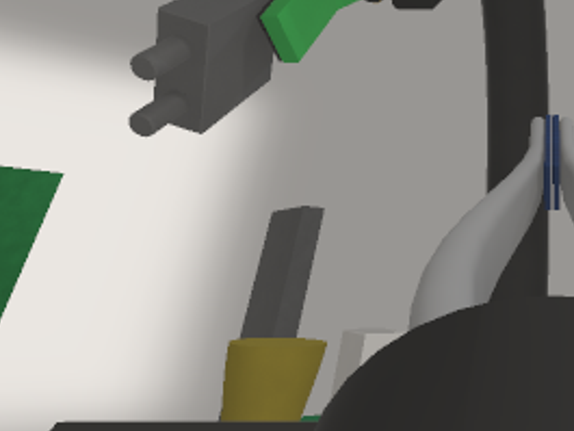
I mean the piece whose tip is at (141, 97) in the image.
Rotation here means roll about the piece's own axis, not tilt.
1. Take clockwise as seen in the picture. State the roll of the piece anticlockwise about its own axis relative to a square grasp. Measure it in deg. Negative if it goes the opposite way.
-20
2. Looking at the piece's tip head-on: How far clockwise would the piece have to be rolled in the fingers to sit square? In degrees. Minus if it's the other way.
-20
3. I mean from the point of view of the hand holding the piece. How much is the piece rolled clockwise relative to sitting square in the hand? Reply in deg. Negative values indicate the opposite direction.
-20
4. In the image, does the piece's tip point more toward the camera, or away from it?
toward
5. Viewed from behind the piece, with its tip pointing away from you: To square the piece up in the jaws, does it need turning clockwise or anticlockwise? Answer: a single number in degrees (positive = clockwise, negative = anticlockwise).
20
